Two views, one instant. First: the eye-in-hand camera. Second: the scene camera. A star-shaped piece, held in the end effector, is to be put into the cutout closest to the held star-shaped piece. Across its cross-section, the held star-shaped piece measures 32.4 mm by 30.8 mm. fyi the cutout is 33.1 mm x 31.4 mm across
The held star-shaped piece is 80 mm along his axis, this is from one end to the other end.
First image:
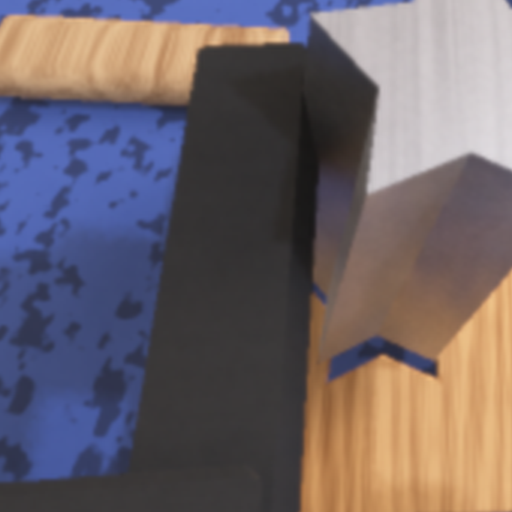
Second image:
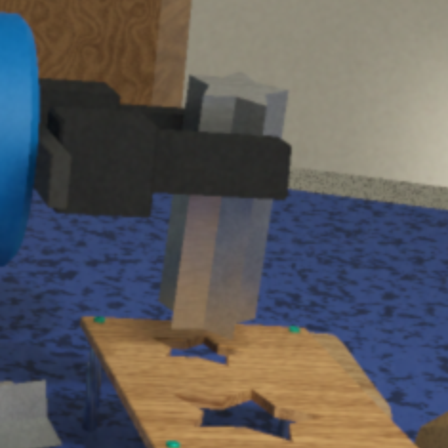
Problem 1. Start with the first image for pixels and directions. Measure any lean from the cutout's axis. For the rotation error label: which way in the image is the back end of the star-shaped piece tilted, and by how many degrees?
Right, 10°
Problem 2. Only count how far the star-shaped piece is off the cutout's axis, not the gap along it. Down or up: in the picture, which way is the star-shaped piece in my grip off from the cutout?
up
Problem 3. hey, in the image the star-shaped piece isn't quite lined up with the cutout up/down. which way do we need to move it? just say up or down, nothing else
down
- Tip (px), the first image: (377, 279)
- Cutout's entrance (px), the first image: (383, 300)
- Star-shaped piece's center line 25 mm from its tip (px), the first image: (395, 235)
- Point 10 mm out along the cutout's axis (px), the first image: (380, 286)
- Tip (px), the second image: (205, 316)
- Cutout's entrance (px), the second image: (199, 348)
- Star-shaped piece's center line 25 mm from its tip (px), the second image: (215, 245)
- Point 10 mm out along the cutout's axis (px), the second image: (202, 318)
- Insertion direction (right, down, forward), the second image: [-0.09, 1.00, 0.02]
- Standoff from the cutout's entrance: 11 mm
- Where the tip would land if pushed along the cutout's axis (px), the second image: (202, 348)
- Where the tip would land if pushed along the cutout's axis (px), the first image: (381, 294)
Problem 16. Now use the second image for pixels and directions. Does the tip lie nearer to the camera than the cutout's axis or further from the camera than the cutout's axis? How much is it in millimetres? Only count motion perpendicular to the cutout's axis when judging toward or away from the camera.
1 mm further
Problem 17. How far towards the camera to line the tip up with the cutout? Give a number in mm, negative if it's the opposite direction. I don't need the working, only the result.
1
